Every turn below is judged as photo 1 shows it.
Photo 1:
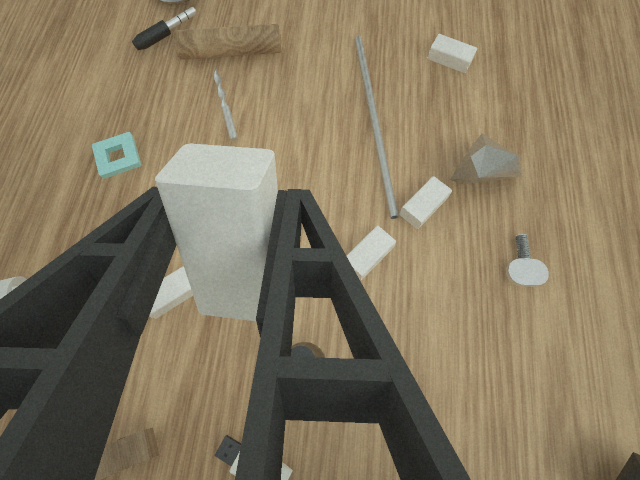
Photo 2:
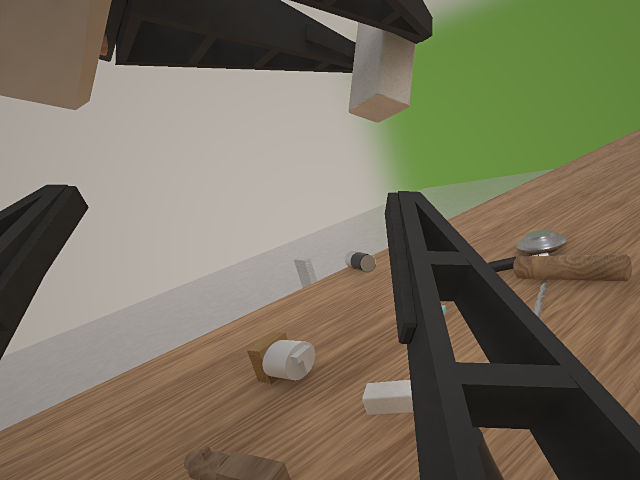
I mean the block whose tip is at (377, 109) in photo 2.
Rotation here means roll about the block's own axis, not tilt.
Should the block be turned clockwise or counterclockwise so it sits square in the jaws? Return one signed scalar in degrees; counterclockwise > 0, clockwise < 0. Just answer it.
7

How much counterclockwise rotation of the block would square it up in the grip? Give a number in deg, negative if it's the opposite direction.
7
